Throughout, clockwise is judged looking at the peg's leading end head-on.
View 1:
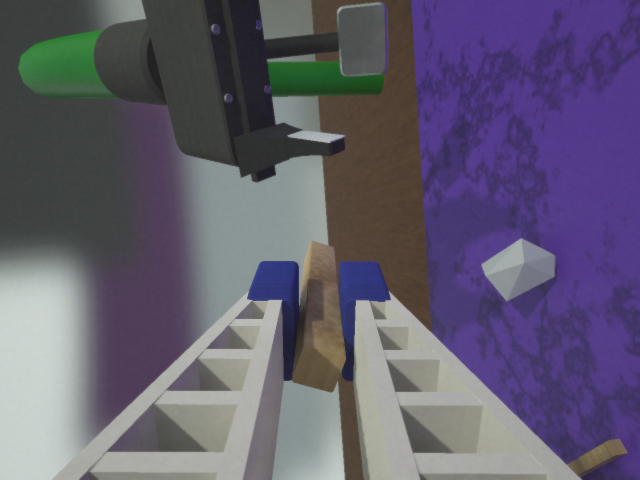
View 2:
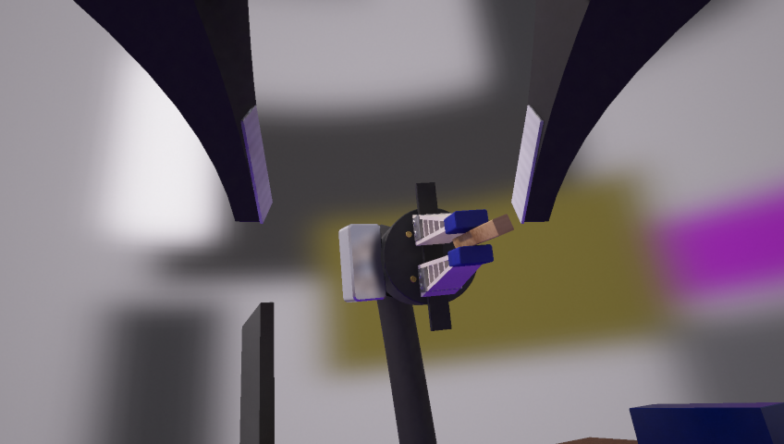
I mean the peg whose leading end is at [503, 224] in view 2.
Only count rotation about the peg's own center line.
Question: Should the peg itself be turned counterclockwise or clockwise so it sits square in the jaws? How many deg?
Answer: 17 degrees clockwise
